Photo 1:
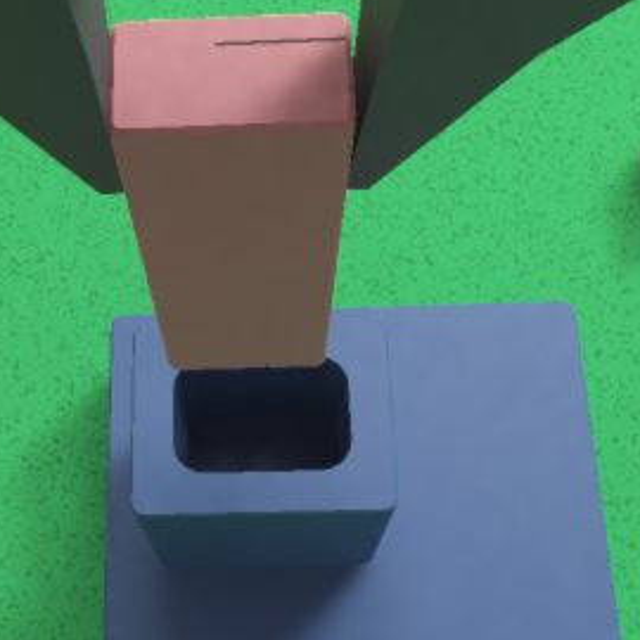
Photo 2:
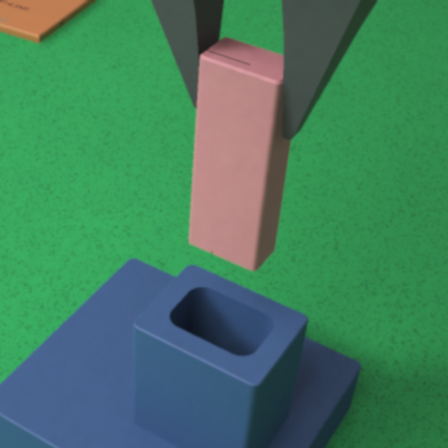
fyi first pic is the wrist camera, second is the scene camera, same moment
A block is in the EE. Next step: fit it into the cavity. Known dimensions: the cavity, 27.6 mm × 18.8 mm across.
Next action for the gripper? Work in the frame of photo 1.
It's lined up and straight, so guide it straight in.
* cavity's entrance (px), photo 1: (261, 413)
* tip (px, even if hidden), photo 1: (245, 328)
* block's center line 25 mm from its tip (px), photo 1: (240, 238)
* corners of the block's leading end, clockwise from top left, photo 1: (172, 294), (318, 289), (321, 363), (172, 367)
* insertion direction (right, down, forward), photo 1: [0.06, 0.34, 0.94]
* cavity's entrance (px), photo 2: (221, 320)
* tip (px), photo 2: (231, 246)
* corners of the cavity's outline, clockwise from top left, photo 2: (197, 282), (280, 320), (248, 361), (162, 319)
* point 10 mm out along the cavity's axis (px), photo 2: (224, 295)
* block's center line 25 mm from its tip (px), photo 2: (239, 168)
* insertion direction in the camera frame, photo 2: [-0.02, 0.73, 0.68]
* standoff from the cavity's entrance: 29.9 mm
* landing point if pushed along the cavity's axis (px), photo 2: (222, 326)
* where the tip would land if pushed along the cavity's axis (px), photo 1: (251, 402)
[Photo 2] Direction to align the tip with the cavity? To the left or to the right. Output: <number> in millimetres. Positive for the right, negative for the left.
-0.6
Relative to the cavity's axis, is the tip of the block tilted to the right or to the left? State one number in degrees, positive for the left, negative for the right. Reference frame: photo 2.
0
